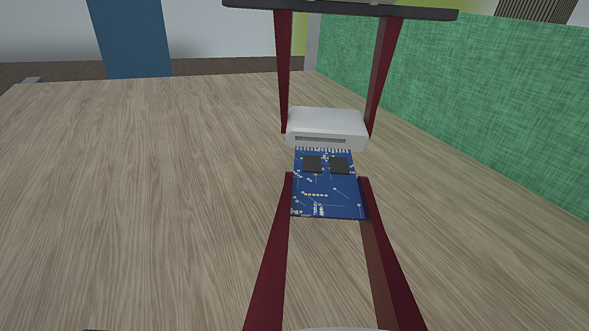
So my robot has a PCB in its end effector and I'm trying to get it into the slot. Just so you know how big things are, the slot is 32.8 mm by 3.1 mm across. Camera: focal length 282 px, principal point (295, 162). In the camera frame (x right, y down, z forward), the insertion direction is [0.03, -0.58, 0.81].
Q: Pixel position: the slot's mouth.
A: (320, 139)
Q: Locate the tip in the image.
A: (322, 148)
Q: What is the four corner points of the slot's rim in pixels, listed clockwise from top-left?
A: (295, 136), (345, 139), (345, 143), (294, 140)
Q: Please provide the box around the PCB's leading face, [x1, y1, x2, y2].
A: [295, 146, 350, 151]
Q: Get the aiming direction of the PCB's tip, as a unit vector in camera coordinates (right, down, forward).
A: [0.04, -0.58, 0.81]
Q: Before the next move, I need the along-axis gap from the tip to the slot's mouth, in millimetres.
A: 21.3 mm
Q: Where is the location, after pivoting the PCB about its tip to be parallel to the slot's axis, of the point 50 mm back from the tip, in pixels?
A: (327, 212)
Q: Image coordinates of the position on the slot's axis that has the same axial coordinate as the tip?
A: (321, 158)
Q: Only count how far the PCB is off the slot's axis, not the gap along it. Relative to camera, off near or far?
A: Near
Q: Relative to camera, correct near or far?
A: Far
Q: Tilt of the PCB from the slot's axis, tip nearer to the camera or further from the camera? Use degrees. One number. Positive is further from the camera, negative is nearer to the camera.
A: 0.0
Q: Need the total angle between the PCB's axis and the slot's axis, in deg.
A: 0.2°
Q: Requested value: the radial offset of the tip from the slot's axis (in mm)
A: 6.8 mm
